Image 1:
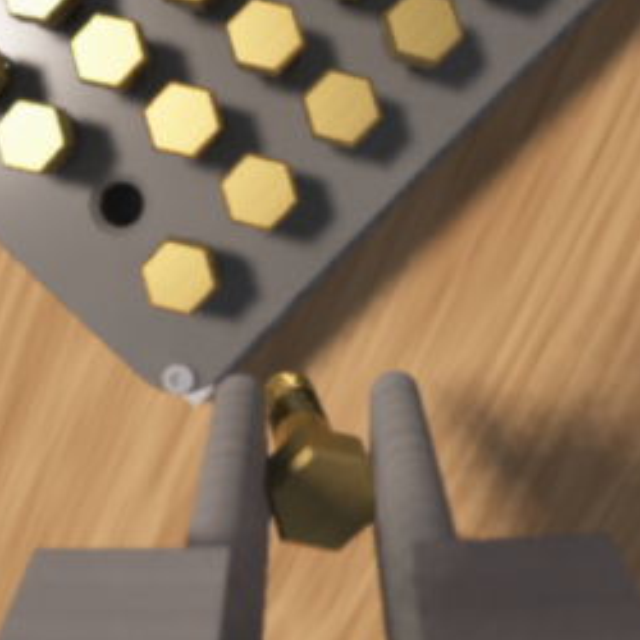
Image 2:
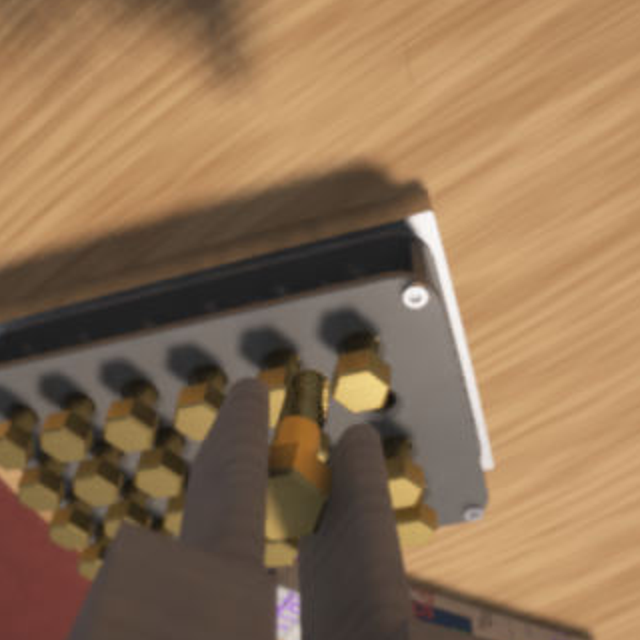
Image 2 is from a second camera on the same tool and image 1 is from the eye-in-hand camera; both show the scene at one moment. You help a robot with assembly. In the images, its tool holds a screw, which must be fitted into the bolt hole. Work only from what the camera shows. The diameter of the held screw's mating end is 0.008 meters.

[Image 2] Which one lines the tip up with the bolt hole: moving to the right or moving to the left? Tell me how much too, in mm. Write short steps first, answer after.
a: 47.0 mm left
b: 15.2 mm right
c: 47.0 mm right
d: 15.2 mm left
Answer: Tip at (309, 386), bolt hole at (379, 403)
Gap along the axis ≈ 40.8 mm
Pushed straight in, it lands at (320, 268)
Its miss has a component of 62.5 px to the left
Scale that way ≈ 4.12 px/mm
Offset = 62.5 / 4.12 = 15.2 mm
Answer: b
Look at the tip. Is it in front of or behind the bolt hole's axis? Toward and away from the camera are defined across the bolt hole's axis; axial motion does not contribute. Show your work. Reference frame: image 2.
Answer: Tip at (309, 386), bolt hole at (379, 403)
Gap along the axis ≈ 40.8 mm
Pushed straight in, it lands at (320, 268)
Its miss has a component of 133.1 px toward the viewer
Scale that way ≈ 3.28 px/mm
Offset = 133.1 / 3.28 = 40.6 mm
Answer: in front
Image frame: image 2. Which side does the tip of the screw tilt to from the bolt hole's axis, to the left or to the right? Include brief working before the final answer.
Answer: Tip at (309, 386)
30 mm back along its center line: (286, 484)
If it were straight, that would be at (296, 513)
The difference has a component of 10.0 px to the left
At about 6.65 px/mm, that's 10.0 / 6.65 = 1.5 mm
Its tail end leans asin(1.5 / 30) = 3° that way, so its tip points to the right
Answer: right
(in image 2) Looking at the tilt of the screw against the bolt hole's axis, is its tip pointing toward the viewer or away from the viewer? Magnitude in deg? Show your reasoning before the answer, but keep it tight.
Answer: Tip at (309, 386)
30 mm back along its center line: (286, 484)
If it were straight, that would be at (296, 513)
The difference has a component of 25.3 px toward the viewer
At about 4.27 px/mm, that's 25.3 / 4.27 = 5.9 mm
Its tail end leans asin(5.9 / 30) = 11° that way, so its tip points away from the viewer
Answer: 11° away
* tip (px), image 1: (289, 395)
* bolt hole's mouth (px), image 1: (120, 204)
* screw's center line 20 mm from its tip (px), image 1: (307, 449)
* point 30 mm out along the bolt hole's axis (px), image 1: (82, 206)
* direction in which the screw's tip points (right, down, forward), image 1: [-0.14, -0.35, 0.93]
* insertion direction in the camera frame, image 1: [0.00, -0.21, 0.98]
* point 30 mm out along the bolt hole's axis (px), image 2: (380, 490)
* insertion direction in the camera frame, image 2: [0.09, -0.55, 0.83]
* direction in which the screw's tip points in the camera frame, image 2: [0.14, -0.38, 0.92]
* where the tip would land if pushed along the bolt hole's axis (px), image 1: (294, 350)
